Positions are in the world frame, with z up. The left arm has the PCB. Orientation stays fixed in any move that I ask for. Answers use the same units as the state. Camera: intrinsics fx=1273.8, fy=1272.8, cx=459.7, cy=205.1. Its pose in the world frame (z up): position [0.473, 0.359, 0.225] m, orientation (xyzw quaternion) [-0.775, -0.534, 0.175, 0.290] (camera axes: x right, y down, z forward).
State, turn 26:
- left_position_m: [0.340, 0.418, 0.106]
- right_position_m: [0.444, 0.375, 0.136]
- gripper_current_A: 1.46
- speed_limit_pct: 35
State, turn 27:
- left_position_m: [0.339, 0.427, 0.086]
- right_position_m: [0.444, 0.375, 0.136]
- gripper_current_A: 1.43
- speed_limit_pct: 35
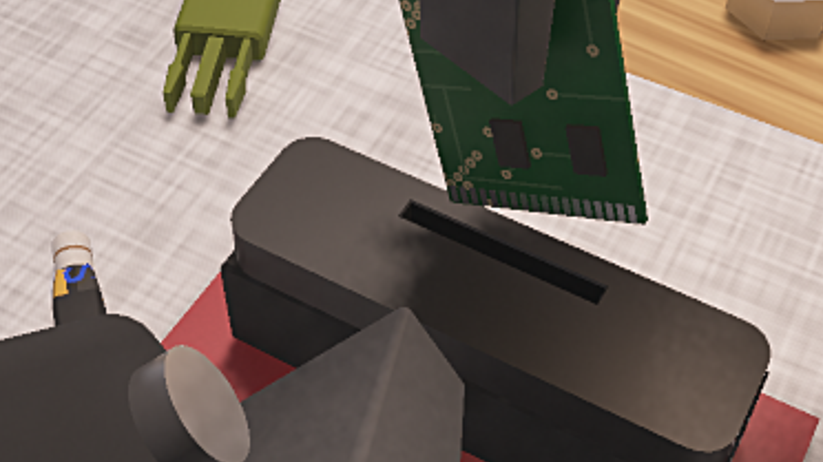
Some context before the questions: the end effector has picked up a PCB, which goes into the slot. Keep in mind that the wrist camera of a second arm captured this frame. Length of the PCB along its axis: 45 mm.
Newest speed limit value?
35%
